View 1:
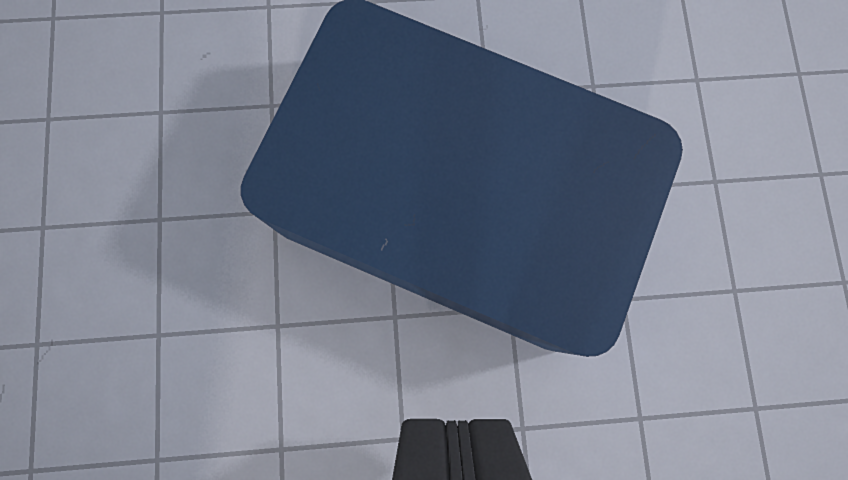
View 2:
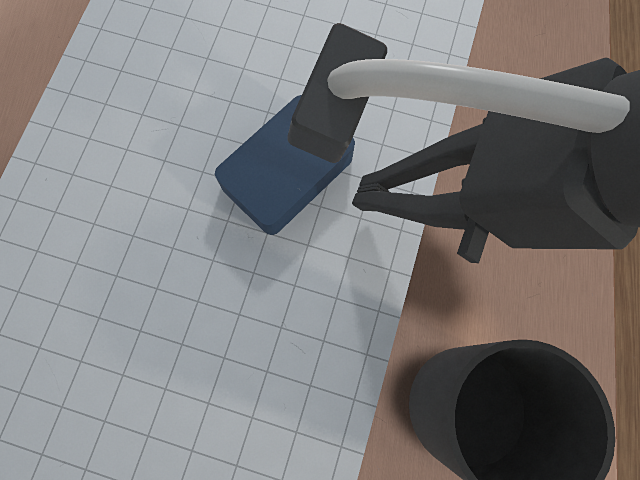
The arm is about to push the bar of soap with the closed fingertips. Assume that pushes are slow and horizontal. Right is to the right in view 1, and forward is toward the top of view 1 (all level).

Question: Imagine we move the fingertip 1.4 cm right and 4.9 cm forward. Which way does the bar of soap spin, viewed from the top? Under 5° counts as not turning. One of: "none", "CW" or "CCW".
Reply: CCW
